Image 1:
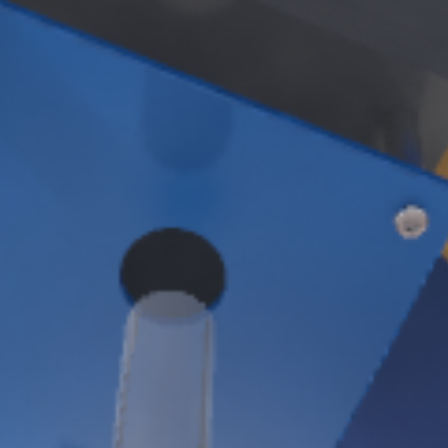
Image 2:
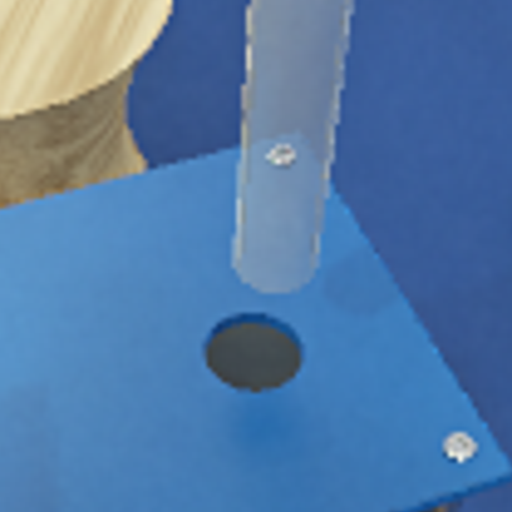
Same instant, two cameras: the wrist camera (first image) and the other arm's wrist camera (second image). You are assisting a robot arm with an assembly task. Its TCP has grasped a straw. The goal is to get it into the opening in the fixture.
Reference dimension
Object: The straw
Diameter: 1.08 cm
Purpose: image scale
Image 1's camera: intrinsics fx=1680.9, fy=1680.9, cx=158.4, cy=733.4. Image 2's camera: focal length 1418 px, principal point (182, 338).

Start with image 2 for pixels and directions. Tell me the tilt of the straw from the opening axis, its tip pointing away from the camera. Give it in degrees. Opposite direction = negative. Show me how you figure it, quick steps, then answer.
If it were straight, the straw would be seen about 43° from end-on
It's seen about 41° from end-on
Its tail end leans 43 - 41 = 2° towards the camera, so its tip points away from the camera
Answer: 2
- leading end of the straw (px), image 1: (170, 331)
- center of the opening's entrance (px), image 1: (172, 278)
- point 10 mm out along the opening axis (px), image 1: (168, 316)
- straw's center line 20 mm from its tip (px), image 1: (163, 422)
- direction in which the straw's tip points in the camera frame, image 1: [0.04, -0.68, 0.73]
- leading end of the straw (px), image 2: (275, 261)
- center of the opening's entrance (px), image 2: (253, 351)
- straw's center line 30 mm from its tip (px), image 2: (292, 83)
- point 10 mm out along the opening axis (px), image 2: (257, 303)
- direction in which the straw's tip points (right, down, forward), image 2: [-0.01, 0.62, 0.79]
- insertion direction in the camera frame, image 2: [-0.01, 0.63, 0.77]
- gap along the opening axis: 17.3 mm
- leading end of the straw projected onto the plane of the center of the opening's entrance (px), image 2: (267, 346)
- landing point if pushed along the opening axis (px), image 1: (177, 264)
